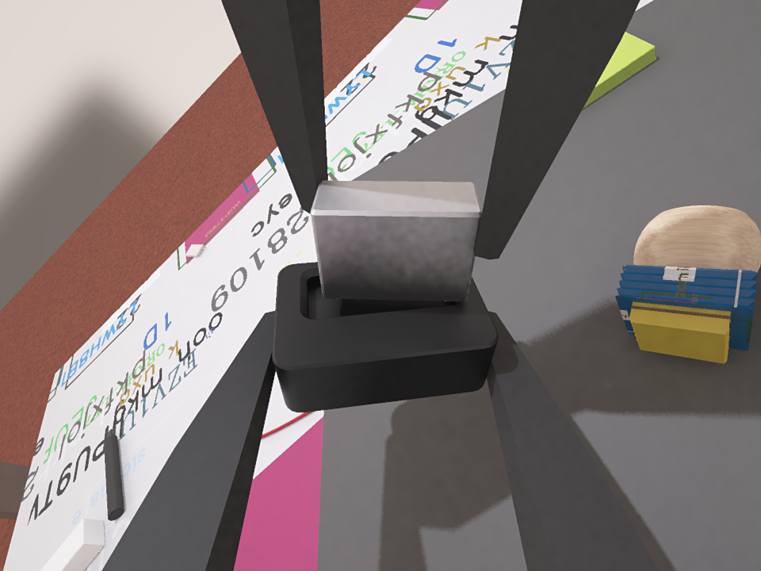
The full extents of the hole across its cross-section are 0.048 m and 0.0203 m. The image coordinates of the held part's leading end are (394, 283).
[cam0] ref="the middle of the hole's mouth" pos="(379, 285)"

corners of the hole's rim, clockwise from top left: (306, 272), (442, 260), (458, 300), (306, 315)
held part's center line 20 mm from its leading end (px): (395, 233)
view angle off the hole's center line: 48°

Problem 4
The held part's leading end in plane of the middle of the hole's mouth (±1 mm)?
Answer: yes
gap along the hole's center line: 0.6 mm
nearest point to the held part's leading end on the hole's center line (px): (379, 284)
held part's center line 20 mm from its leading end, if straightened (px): (396, 233)
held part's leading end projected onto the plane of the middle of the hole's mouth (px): (394, 284)

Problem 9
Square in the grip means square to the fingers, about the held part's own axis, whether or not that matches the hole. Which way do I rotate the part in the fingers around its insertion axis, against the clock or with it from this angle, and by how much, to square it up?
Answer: With the clock, 21°

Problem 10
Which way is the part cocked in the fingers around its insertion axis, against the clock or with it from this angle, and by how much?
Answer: Against the clock, 21°

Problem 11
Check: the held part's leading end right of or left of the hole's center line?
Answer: right

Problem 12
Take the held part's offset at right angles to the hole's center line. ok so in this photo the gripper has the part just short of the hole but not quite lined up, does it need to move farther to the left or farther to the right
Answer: farther to the left

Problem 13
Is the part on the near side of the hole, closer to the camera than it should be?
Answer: No

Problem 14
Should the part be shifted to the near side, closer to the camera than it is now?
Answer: Yes

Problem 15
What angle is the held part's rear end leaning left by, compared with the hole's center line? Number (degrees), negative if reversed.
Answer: 1

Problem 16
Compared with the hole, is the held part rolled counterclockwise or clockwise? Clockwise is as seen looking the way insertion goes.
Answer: clockwise

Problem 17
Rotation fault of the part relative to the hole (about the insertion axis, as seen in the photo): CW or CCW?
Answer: CW
